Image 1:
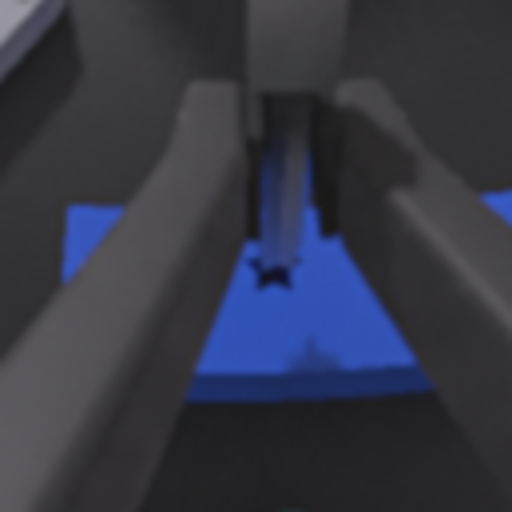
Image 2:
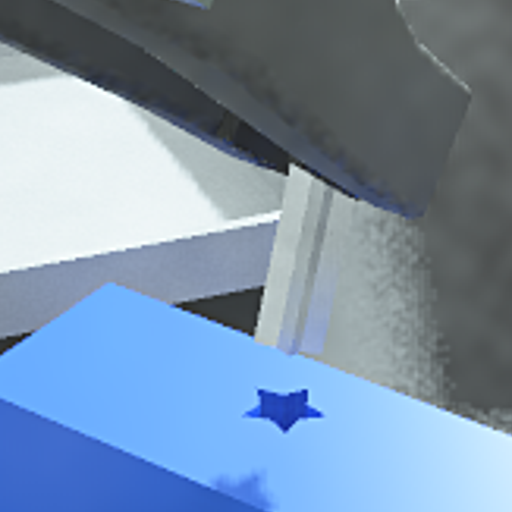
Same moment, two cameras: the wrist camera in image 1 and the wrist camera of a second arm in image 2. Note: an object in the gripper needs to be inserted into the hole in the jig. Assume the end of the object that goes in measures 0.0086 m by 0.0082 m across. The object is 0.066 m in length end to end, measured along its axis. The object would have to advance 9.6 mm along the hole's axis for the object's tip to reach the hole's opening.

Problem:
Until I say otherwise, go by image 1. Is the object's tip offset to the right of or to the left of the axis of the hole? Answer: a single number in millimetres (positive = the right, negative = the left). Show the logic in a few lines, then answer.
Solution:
Lower end at (277, 252), hole at (273, 268)
Gap along the axis ≈ 9.6 mm
Pushed straight in, it lands at (274, 268)
Its miss has a component of 0.6 px to the right
Scale that way ≈ 5.7 px/mm
Offset = 0.6 / 5.7 = 0.1 mm
So: 0.1
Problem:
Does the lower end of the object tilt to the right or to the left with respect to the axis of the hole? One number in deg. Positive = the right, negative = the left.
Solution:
3
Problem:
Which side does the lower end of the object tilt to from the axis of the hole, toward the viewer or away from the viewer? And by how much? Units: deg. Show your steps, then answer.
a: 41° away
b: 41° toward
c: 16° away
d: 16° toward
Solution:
If it were straight, the object would be seen about 18° from end-on
It's seen about 34° from end-on
Its tail end leans 34 - 18 = 16° away from the viewer, so its lower end points toward the viewer
So: d
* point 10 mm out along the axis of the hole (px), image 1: (276, 252)
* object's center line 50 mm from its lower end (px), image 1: (292, 41)
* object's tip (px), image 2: (287, 344)
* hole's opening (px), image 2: (283, 408)
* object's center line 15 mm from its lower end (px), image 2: (311, 230)
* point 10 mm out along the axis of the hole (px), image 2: (286, 341)
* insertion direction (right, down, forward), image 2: [0.00, 0.83, 0.55]
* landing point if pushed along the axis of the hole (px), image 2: (284, 408)
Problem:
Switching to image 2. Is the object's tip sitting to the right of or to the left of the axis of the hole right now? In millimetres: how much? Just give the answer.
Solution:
right, 0.1 mm
